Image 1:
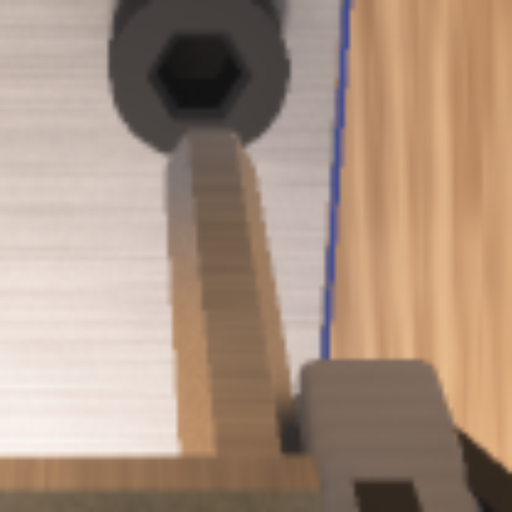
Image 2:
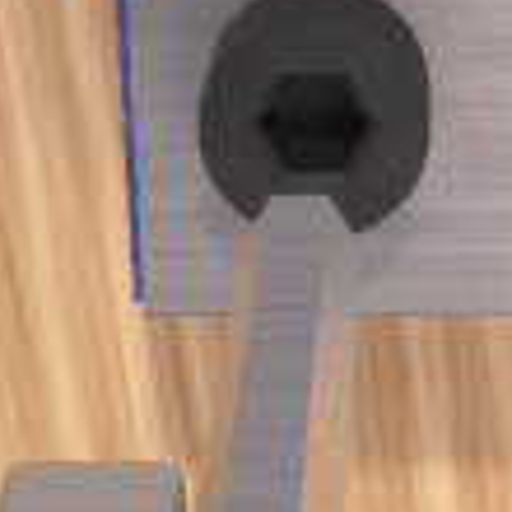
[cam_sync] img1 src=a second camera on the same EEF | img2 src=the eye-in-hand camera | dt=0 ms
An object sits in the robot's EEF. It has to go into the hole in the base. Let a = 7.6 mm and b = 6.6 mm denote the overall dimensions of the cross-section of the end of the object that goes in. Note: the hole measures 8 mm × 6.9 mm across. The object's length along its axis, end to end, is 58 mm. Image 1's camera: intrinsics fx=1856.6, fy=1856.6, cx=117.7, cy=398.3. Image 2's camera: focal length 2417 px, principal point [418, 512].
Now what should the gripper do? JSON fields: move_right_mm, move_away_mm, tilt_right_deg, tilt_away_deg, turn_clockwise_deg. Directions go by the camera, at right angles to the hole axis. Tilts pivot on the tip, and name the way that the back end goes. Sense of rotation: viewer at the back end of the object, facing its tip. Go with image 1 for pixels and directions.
{"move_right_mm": 0.0, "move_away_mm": 0.0, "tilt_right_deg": 0, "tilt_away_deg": 0, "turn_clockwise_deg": 0}
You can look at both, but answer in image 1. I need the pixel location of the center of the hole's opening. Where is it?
[199, 75]
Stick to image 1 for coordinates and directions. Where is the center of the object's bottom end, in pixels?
[209, 165]
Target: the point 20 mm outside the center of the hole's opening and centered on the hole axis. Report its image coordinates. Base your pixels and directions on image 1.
[208, 156]
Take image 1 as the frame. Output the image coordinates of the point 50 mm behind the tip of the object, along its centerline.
[245, 487]
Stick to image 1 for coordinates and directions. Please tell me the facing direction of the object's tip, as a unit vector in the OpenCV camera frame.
[0.00, -0.49, 0.87]
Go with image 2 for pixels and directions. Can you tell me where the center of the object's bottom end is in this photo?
[300, 242]
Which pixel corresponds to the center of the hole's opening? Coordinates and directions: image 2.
[313, 131]
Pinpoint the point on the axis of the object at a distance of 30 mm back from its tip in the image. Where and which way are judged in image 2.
[276, 448]
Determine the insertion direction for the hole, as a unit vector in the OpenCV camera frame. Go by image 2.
[0.00, -0.46, 0.89]
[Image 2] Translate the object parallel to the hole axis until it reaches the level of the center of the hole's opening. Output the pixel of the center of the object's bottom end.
[314, 131]
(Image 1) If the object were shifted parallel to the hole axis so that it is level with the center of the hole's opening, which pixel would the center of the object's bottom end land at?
[199, 75]
